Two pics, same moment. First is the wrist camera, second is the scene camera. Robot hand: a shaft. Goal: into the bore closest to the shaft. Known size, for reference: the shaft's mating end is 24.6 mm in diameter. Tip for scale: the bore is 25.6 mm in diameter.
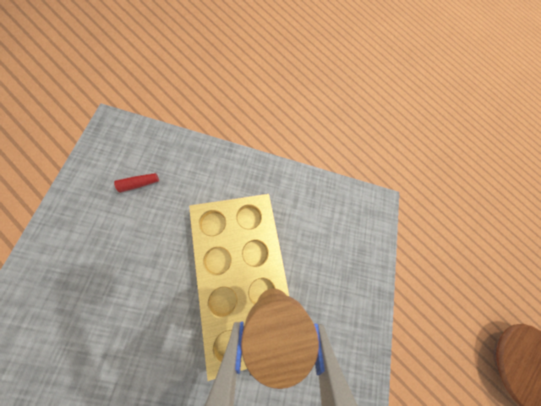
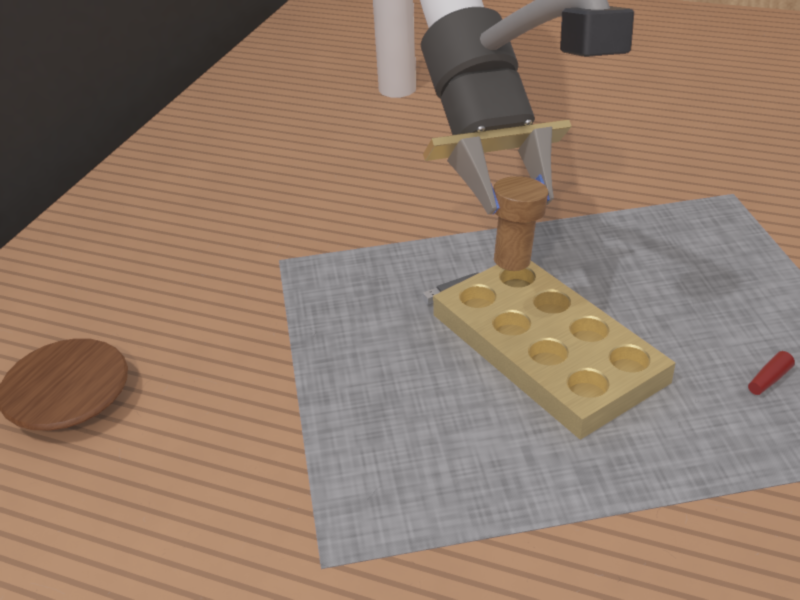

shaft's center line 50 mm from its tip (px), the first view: (279, 337)
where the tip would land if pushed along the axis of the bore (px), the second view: (509, 323)
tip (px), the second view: (511, 263)
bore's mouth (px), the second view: (511, 322)
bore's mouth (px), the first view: (262, 292)
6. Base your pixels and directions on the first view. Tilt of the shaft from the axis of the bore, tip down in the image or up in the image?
up
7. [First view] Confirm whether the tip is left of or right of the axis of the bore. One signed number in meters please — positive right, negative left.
0.002
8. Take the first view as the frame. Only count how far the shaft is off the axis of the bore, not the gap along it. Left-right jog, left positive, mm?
2 mm
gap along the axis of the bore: 0.053 m
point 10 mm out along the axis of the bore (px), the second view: (512, 311)
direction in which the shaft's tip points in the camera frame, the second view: [-0.03, 0.83, 0.56]
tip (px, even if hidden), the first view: (273, 305)
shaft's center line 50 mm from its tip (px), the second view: (519, 196)
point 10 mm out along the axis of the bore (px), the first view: (263, 294)
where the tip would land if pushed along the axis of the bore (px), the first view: (264, 292)
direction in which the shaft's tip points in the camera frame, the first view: [-0.04, 0.21, 0.98]
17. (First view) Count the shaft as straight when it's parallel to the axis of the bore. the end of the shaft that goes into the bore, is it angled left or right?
right
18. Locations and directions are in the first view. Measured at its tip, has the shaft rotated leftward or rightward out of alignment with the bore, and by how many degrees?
Rightward, 6°
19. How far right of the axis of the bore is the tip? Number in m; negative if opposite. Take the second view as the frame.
-0.002
